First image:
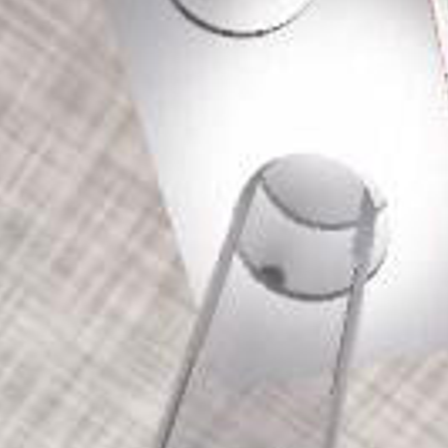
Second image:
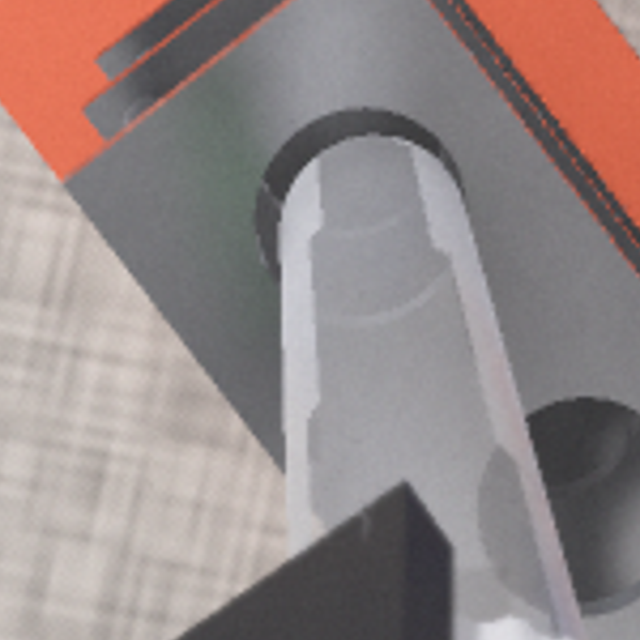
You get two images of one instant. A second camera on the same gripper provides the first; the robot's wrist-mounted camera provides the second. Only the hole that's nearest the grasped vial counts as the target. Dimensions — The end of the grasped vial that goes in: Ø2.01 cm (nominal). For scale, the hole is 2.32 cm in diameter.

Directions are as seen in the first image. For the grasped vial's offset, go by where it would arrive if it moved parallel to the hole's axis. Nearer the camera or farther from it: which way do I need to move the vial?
Farther from it.

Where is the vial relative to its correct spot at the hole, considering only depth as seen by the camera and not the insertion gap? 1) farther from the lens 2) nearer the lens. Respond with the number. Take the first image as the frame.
2

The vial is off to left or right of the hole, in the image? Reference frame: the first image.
Left

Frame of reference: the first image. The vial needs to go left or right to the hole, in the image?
Right

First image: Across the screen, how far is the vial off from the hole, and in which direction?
1 mm to the left
